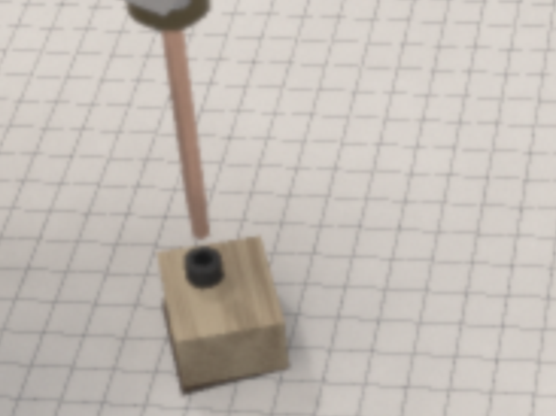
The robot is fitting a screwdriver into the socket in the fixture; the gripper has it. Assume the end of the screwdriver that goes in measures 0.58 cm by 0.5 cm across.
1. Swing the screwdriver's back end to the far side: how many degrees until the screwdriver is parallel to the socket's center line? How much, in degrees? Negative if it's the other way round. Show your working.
If it were straight, the screwdriver would be seen about 46° from end-on
It's seen about 46° from end-on
Its back end leans 46 - 46 = 0°
Answer: 0
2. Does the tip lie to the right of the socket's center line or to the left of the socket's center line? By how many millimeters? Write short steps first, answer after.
Tip at [200, 233], socket at [202, 258]
Gap along the axis ≈ 9.3 mm
Pushed straight in, it lands at [204, 256]
Its miss has a component of 1.8 px right
Scale that way ≈ 3.51 px/mm
Offset = 1.8 / 3.51 = 0.5 mm
Answer: 0.5 mm right
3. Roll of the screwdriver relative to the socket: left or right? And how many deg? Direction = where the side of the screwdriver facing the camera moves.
Hard to tell from this view: somewhere between 8° left and 41° right. A closer look or another angle would help.
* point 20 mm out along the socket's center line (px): [195, 209]
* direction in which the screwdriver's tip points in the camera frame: [-0.09, 0.62, 0.78]
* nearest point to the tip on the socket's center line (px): [199, 236]
